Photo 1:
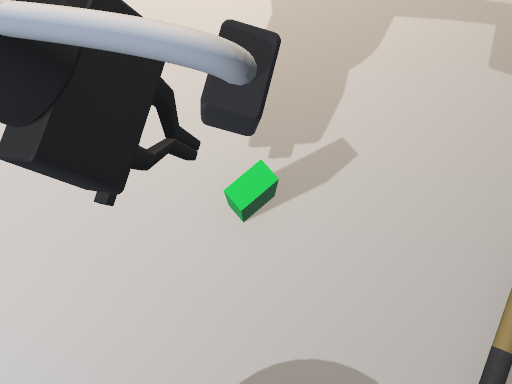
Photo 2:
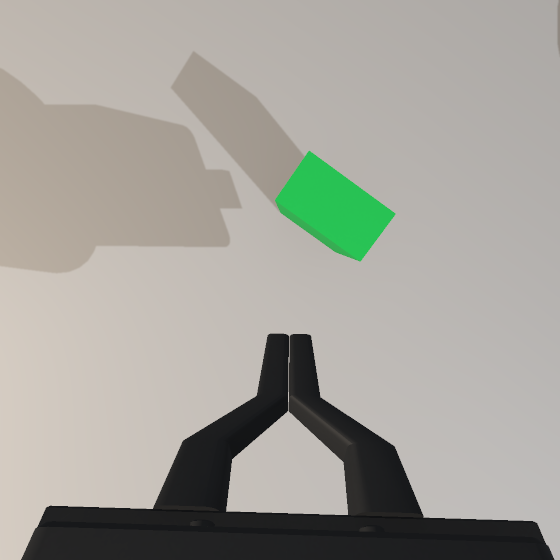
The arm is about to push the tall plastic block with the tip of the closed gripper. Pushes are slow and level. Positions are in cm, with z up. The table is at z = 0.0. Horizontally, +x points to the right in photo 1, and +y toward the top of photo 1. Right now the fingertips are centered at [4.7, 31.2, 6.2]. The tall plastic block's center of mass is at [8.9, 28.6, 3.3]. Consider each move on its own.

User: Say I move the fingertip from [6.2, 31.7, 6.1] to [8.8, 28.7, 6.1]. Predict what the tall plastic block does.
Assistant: It starts to tip over.

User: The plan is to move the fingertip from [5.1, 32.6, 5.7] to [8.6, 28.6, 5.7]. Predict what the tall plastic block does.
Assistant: It starts to tip over.

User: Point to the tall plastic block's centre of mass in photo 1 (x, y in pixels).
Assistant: [251, 193]

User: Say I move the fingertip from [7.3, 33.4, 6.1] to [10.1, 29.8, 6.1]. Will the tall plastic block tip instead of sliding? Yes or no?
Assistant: Yes
